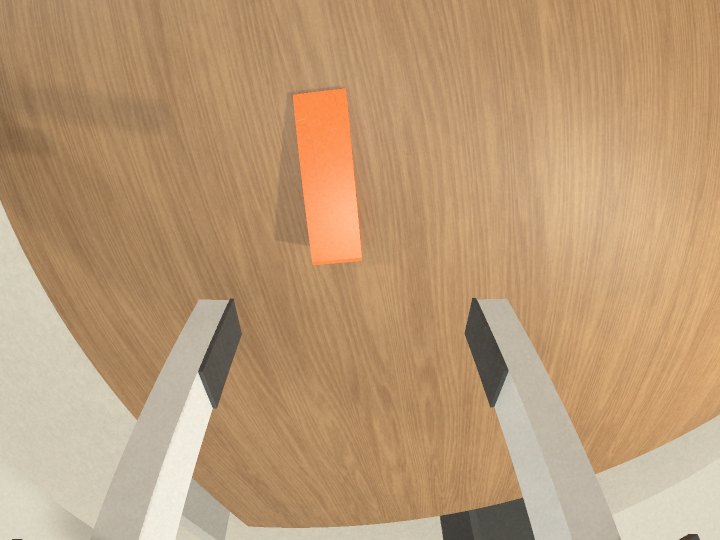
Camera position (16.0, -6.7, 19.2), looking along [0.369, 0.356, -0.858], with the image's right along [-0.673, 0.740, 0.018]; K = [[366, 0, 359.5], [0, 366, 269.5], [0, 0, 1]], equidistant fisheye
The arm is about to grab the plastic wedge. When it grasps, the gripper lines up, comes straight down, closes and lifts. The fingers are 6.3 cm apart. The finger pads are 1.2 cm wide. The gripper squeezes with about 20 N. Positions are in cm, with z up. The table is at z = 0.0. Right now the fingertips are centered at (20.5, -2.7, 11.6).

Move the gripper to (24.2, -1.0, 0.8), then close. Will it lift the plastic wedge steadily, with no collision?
Yes.
